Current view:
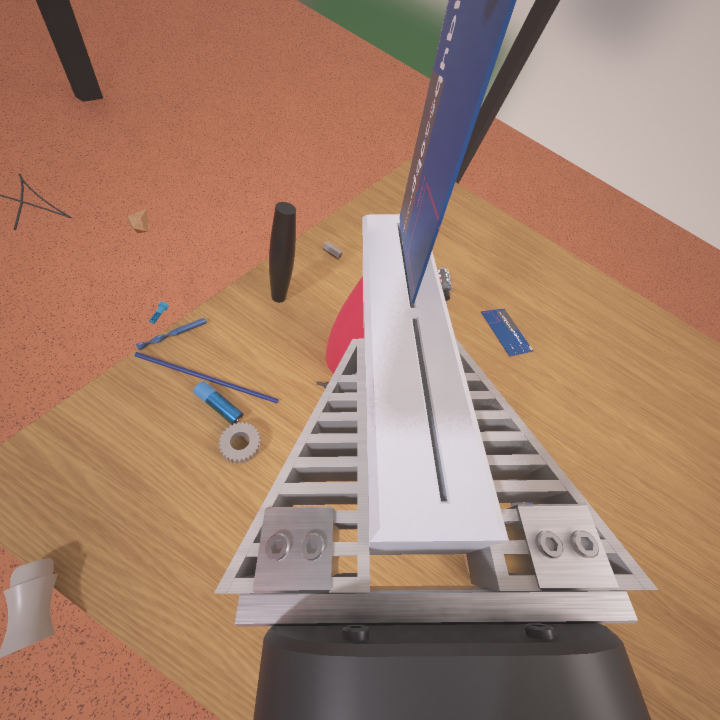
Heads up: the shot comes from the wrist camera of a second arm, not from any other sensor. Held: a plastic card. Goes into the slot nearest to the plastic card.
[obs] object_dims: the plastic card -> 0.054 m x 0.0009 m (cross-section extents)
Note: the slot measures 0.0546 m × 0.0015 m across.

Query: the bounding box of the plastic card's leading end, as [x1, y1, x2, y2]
[399, 220, 413, 301]

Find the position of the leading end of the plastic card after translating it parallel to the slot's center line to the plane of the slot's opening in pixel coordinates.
[402, 272]

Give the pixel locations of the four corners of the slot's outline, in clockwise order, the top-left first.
[397, 222], [400, 222], [414, 305], [410, 305]

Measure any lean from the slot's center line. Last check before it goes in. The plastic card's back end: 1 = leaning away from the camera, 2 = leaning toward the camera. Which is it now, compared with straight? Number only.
1

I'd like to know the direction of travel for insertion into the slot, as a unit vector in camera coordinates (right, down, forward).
[0.01, 0.60, 0.80]

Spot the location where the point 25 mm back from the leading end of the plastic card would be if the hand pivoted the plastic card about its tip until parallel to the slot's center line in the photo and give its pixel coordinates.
[414, 175]

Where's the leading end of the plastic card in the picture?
[405, 254]

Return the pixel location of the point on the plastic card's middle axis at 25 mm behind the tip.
[426, 174]

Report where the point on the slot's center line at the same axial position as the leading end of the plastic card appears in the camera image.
[407, 239]

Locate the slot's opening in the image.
[404, 258]

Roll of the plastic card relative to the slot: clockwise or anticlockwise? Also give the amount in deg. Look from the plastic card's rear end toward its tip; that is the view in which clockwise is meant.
2° clockwise

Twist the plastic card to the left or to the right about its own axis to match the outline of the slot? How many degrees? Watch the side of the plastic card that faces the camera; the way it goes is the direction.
2° right

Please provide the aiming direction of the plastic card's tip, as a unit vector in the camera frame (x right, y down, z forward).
[-0.13, 0.64, 0.76]

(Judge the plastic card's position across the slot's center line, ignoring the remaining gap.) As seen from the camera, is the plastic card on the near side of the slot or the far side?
near

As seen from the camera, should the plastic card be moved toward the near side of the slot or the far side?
far

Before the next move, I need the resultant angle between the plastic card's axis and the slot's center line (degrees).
9
